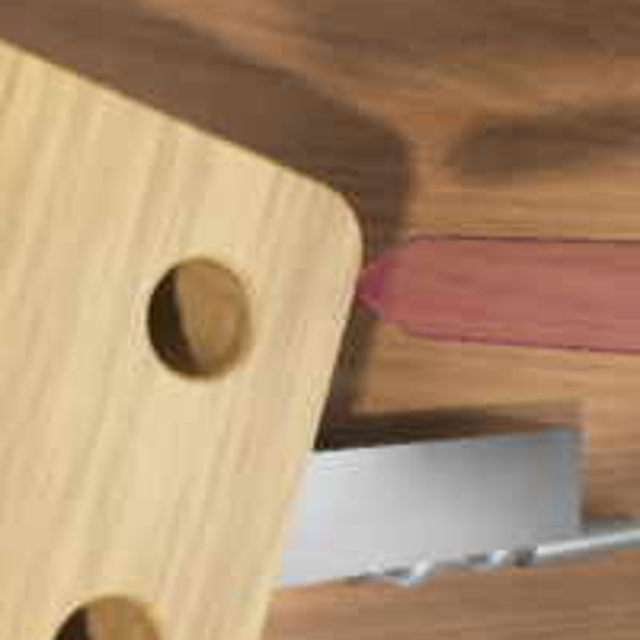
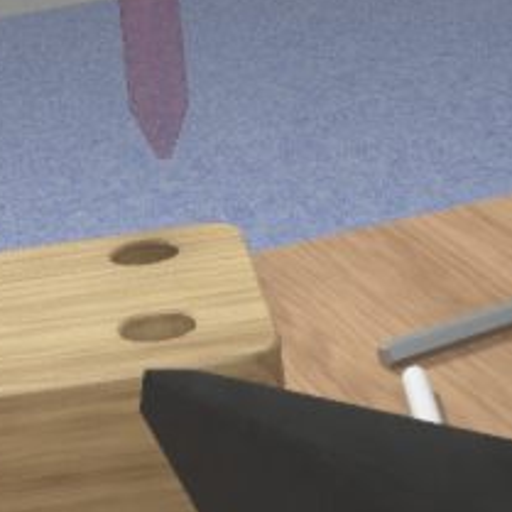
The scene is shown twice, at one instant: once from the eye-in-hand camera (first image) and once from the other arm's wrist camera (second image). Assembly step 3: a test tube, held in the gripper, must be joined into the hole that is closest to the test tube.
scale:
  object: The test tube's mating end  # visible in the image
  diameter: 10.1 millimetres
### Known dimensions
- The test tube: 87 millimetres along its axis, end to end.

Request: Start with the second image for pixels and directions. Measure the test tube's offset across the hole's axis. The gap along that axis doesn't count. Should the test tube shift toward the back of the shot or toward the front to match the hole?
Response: Toward the front

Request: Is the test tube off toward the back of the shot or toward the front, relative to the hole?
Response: Toward the back

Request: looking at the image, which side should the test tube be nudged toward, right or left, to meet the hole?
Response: left

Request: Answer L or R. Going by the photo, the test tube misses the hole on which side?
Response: R

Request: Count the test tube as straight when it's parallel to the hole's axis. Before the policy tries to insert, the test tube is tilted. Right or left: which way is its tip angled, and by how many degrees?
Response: Left, 2 degrees
